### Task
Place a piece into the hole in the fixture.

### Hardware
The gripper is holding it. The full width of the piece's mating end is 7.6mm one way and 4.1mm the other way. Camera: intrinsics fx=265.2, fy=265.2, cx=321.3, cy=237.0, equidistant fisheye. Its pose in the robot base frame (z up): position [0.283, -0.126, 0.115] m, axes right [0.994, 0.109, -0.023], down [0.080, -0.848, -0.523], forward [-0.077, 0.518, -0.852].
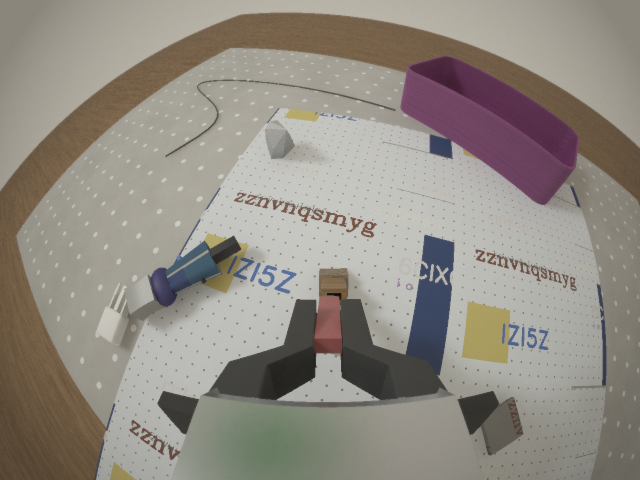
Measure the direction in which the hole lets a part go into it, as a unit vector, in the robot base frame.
[-0.06, 0.64, -0.76]

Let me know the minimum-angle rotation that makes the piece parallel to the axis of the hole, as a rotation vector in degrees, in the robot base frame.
[0, 1, 0]

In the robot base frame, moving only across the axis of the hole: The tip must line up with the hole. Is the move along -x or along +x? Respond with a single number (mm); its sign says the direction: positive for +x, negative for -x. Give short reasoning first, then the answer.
Move right ≈ 2.7 mm, along [0.99, 0.13, 0.02]
Move to the far side ≈ -0.3 mm, along [0.11, -0.76, -0.65]
x: 2.7 × 0.99 + -0.3 × 0.11 = 2.6 mm
Final answer: 2.6

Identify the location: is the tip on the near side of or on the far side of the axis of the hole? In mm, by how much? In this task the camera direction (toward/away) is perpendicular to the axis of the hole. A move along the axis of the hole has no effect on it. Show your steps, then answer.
Tip at x=329, y=297, hole at x=334, y=296
Gap along the axis ≈ 0.9 mm
Pushed straight in, it lands at x=329, y=297
Its miss has a component of 0.5 px to the far side
Scale that way ≈ 1.72 px/mm
Offset = 0.5 / 1.72 = 0.3 mm
Final answer: Far side, 0.3 mm

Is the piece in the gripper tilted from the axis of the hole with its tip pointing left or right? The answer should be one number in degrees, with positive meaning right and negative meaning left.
1

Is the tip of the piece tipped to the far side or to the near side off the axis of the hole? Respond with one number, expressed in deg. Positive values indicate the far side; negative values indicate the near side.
0

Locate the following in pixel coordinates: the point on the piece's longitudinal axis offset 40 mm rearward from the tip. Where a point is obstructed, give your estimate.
x=328, y=334

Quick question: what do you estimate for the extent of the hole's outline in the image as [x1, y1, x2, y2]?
[326, 292, 341, 300]

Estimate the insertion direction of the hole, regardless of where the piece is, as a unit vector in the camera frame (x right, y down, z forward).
[0.02, -0.15, 0.99]

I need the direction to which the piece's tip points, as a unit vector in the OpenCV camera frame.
[0.04, -0.15, 0.99]

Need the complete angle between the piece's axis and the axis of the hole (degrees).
1 deg
